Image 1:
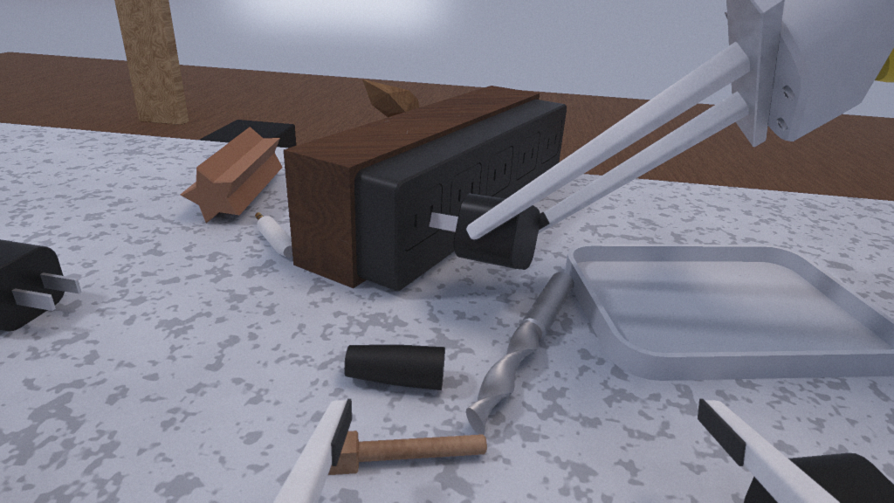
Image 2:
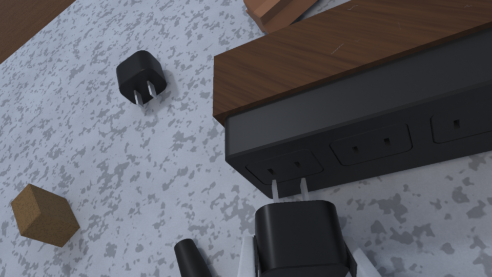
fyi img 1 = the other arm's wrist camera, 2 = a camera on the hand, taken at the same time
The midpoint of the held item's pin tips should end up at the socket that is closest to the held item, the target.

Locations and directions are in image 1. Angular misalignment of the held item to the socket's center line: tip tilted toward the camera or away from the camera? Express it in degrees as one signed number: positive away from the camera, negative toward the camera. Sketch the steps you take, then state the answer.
Tip at [436, 221]
30 mm back along its center line: [500, 232]
If it were straight, that would be at [497, 239]
The difference has a component of 0.9 px away from the camera
At about 0.89 px/mm, that's 0.9 / 0.89 = 1.0 mm
Its tail end leans asin(1.0 / 30) = 2° that way, so its tip points toward the camera
Answer: -2
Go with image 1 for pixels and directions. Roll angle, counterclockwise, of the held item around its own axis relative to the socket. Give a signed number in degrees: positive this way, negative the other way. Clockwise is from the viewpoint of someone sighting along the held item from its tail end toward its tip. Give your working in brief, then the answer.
Across its tip, its midline runs from [435, 228] to [438, 214]
Matched to the socket, that would run from [437, 227] to [436, 214]
So it's rolled about 27° clockwise
Answer: -27
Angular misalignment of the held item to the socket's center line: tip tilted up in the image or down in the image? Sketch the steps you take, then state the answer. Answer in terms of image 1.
Tip at [436, 221]
30 mm back along its center line: [500, 232]
If it were straight, that would be at [497, 239]
The difference has a component of 7.3 px up in the image
At about 2.4 px/mm, that's 7.3 / 2.4 = 3.0 mm
Its tail end leans asin(3.0 / 30) = 6° that way, so its tip points down in the image
Answer: down
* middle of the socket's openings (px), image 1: [423, 216]
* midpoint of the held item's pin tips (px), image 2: [288, 182]
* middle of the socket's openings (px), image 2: [285, 168]
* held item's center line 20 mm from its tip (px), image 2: [294, 224]
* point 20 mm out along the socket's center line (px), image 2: [289, 211]
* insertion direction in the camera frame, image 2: [-0.03, -0.84, 0.54]
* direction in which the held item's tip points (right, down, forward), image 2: [-0.07, -0.78, 0.62]
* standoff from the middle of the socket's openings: 6.6 mm
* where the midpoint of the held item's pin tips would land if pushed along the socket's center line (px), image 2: [286, 168]
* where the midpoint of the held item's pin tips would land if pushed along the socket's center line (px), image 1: [424, 217]
